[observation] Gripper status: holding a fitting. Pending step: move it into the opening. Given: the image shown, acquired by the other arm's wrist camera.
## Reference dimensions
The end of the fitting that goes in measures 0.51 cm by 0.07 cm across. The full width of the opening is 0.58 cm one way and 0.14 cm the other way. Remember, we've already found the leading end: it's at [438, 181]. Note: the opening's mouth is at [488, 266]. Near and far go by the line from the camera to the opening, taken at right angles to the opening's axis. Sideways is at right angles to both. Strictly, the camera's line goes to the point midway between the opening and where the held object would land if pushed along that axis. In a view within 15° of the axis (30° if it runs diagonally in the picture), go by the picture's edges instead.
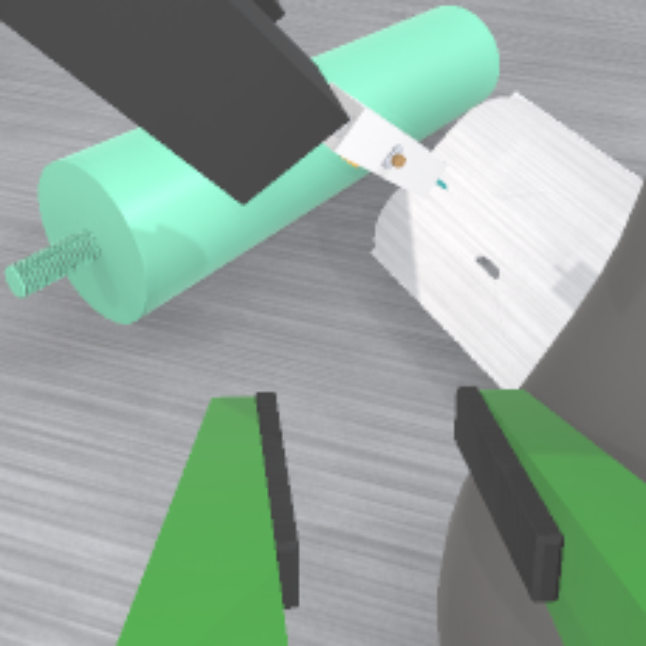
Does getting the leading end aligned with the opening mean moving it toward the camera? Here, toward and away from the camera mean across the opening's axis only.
yes

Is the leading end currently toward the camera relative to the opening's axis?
no

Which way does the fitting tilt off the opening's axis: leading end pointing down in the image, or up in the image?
up

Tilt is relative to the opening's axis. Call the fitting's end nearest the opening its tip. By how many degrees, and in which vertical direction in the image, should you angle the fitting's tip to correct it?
6° down

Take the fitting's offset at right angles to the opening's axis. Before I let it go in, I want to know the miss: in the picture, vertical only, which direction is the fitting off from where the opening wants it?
Up
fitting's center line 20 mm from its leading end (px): [359, 133]
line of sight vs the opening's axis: 35°
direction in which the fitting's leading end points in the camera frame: [0.71, 0.30, 0.64]
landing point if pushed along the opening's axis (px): [492, 226]
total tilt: 6°
